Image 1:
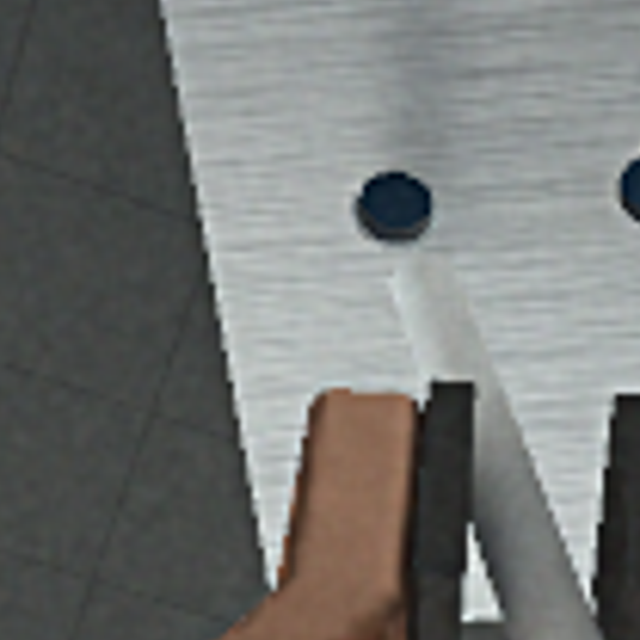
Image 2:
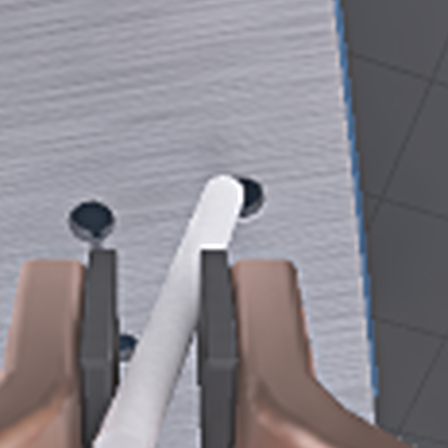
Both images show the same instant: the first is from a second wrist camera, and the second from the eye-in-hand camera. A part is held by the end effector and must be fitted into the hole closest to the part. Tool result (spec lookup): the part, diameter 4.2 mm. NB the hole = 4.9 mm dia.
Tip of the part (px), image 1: [424, 282]
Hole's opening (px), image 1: [395, 210]
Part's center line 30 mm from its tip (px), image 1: [529, 568]
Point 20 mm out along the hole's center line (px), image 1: [373, 366]
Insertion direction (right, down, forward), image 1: [0.00, -0.51, 0.86]
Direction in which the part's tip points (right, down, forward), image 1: [-0.22, -0.52, 0.83]
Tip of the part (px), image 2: [224, 194]
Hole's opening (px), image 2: [241, 199]
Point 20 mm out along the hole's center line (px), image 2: [254, 299]
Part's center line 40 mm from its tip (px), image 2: [132, 424]
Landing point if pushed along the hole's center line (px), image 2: [222, 176]
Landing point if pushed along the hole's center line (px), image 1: [428, 252]

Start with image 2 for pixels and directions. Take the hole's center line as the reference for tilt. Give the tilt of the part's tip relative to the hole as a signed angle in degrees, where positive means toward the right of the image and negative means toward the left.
+12°

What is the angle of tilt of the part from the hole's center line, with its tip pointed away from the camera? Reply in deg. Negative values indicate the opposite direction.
3

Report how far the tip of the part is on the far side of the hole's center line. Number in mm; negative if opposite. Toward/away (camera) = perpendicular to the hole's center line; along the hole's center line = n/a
-3.0

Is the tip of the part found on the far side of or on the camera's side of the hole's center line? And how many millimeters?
Camera's side, 3.0 mm
